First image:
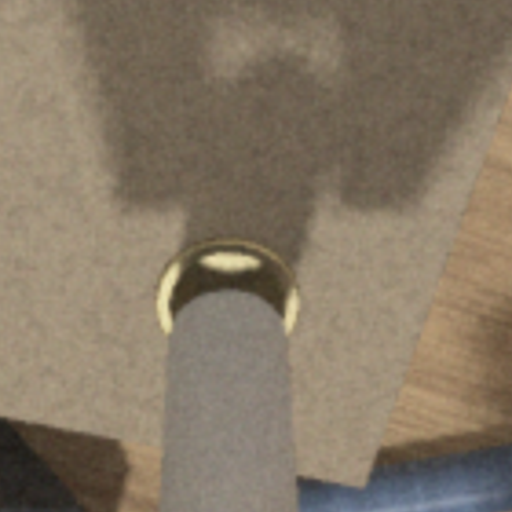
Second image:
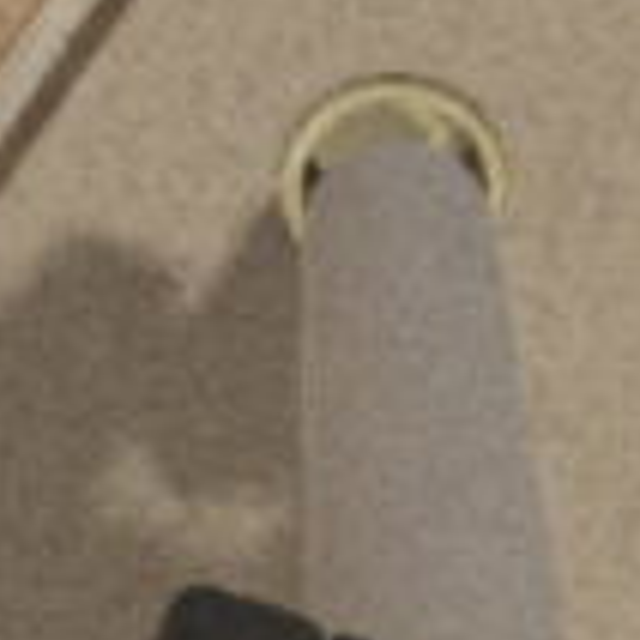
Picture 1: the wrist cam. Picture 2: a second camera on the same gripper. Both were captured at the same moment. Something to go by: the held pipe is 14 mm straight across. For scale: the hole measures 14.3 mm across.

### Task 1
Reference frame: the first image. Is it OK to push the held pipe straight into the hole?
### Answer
Yes. It's lined up and straight, so guide it straight in.
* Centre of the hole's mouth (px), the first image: (227, 306)
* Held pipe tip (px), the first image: (228, 343)
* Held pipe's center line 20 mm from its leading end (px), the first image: (228, 441)
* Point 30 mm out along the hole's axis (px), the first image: (228, 449)
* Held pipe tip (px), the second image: (397, 231)
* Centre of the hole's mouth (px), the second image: (394, 188)
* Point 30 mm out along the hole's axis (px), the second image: (408, 356)
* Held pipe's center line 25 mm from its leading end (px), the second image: (410, 379)
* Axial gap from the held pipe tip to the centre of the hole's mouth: 8 mm
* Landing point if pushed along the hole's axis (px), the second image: (393, 188)
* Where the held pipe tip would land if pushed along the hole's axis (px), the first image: (227, 306)
